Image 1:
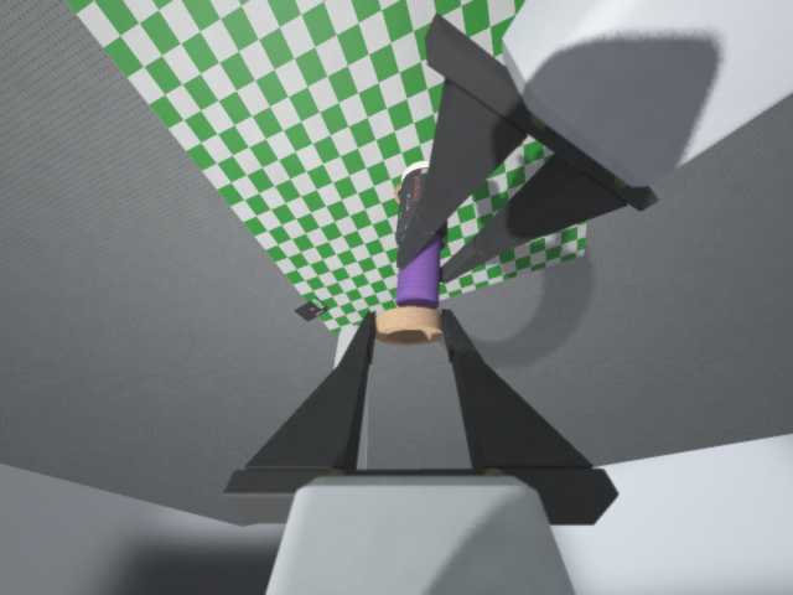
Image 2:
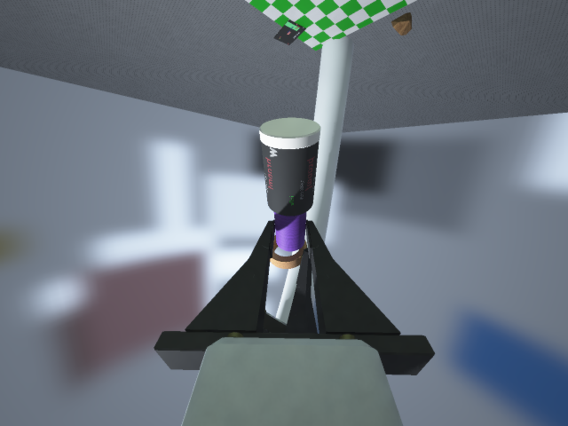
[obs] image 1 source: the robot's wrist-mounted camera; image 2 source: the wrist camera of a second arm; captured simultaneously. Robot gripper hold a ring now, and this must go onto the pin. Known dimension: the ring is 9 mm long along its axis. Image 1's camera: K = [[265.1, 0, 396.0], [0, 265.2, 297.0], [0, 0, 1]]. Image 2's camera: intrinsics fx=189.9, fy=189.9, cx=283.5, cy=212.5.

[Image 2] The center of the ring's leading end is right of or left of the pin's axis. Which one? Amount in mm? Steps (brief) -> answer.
Leading end at (286, 245), pin at (290, 240)
Gap along the axis ≈ 8.5 mm
Pushed straight on, it lands at (286, 238)
Its miss has a component of 4.0 px left
Scale that way ≈ 1.28 px/mm
Offset = 4.0 / 1.28 = 3.1 mm
Answer: Left, 3.1 mm
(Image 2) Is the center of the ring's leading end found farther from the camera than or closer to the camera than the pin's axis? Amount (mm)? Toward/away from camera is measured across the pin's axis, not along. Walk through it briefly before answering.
Image 2: leading end at (286, 245), pin at (290, 240)
Image 1: leading end at (408, 319), pin at (417, 304)
Let g be the gap along the axis, d the offset away from image 2's camera, and s the offset to the right in image 2
s ≈ -3.1 mm
In image 2 it looks 4.4 mm out along the axis: 0.65 g - 0.76 d - 0.01 s = 4.4
In image 1 it looks 7.8 mm out along the axis: 0.93 g + 0.33 d + 0.19 s = 7.8
Solving: g = 8.5 mm, d = 1.5 mm
Answer: Farther, 1.5 mm
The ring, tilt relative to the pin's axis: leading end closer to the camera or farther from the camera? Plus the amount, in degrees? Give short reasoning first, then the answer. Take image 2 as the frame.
Leading end at (286, 245)
10 mm back along its center line: (287, 253)
If it were straight, that would be at (286, 252)
The difference has a component of 0.7 px closer to the camera
At about 0.97 px/mm, that's 0.7 / 0.97 = 0.7 mm
Its back end leans asin(0.7 / 10) = 4° that way, so its leading end points farther from the camera
Answer: Farther, 4°
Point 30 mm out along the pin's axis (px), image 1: (413, 364)
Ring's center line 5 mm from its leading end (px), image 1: (409, 329)
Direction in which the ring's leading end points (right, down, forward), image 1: [-0.01, -0.91, 0.42]
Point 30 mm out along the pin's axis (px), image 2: (290, 262)
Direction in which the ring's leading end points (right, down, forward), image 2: [-0.10, -0.79, -0.60]
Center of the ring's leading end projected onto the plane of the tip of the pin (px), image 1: (410, 303)
